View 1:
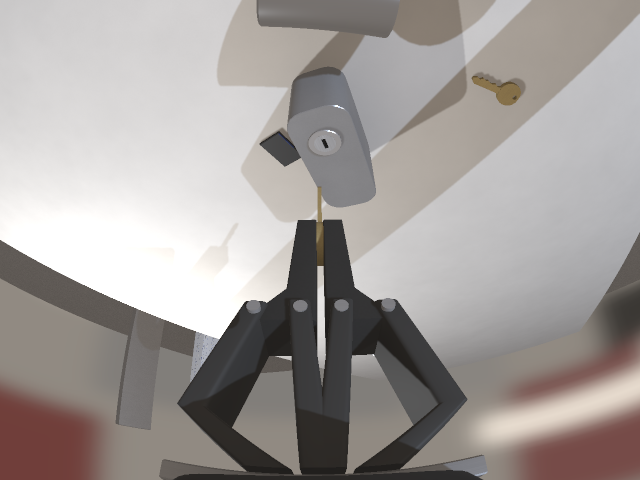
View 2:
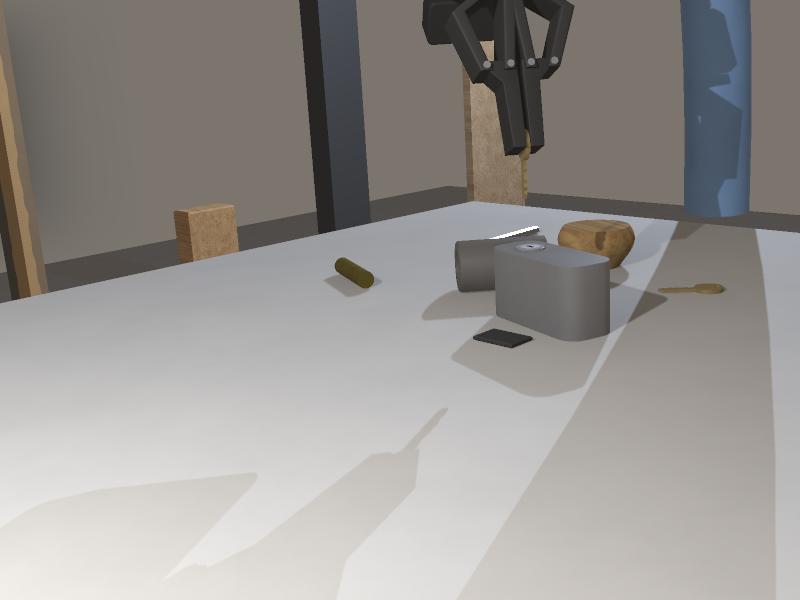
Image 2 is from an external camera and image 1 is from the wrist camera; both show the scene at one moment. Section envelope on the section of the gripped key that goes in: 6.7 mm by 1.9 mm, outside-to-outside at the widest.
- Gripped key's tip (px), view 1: [319, 187]
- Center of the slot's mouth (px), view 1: [325, 143]
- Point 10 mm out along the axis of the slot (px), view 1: [325, 155]
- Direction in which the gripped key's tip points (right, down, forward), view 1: [-0.01, -0.83, 0.56]
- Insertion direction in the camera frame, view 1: [-0.01, -0.83, 0.56]
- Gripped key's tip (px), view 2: [524, 198]
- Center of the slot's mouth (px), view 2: [530, 246]
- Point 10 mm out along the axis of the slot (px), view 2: [529, 231]
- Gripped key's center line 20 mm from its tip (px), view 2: [524, 167]
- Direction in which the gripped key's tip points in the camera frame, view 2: [0.06, 0.97, 0.25]
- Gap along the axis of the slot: 3.2 cm
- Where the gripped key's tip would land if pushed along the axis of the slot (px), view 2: [526, 247]
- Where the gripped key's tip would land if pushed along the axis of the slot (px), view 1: [318, 147]
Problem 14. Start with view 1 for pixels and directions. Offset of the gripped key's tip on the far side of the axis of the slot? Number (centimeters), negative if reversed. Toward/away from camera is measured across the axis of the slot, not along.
0.3
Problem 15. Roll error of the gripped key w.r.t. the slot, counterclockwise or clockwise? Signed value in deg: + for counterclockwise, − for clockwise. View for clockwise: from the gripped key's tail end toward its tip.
-19.1
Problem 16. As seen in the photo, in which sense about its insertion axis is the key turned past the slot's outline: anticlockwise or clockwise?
clockwise
